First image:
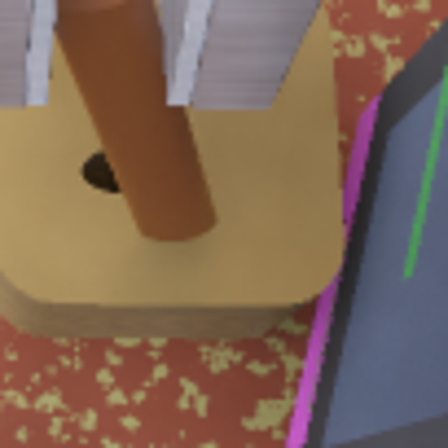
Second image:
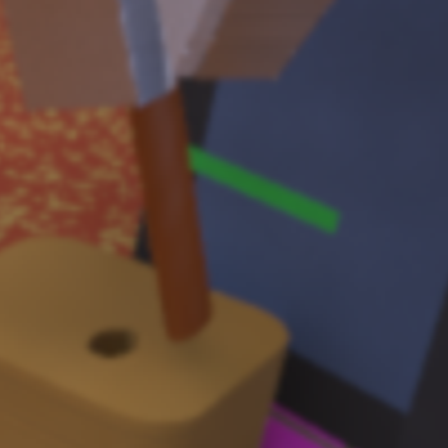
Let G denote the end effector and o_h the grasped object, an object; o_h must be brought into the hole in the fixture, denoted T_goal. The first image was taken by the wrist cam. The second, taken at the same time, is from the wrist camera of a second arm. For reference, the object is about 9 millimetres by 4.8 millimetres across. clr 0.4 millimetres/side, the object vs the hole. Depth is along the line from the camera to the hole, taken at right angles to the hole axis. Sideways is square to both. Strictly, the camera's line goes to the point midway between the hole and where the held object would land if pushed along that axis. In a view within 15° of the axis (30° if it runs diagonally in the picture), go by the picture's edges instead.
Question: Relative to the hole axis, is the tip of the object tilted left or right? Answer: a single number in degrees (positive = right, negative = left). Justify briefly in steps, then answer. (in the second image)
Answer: Tip at (189, 321)
30 mm back along its center line: (157, 123)
If it were straight, that would be at (238, 107)
The difference has a component of 75.7 px left
At about 8.71 px/mm, that's 75.7 / 8.71 = 8.7 mm
Its upper end leans asin(8.7 / 30) = 17° that way, so its tip points right
Final answer: 17
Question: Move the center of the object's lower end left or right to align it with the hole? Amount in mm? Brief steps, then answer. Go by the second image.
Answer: Tip at (189, 321), hole at (114, 342)
Gap along the axis ≈ 4.4 mm
Pushed straight in, it lands at (183, 350)
Its miss has a component of 68.8 px right
Scale that way ≈ 7.97 px/mm
Offset = 68.8 / 7.97 = 8.6 mm
Final answer: left, 8.6 mm
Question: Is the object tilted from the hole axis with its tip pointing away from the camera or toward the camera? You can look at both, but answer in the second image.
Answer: away
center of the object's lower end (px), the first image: (176, 222)
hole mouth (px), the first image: (123, 170)
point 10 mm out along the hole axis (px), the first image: (134, 145)
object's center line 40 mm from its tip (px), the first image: (106, 24)
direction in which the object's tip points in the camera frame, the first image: [0.29, 0.42, 0.86]
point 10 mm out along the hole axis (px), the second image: (127, 276)
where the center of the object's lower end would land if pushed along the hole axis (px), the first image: (170, 231)
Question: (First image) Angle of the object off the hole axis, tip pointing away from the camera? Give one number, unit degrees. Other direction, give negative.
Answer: -3
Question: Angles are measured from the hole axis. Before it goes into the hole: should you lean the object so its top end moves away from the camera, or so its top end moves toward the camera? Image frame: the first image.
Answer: toward
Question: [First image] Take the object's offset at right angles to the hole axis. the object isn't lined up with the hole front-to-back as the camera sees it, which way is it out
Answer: forward, toward the camera
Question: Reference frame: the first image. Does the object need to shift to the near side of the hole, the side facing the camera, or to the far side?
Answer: far
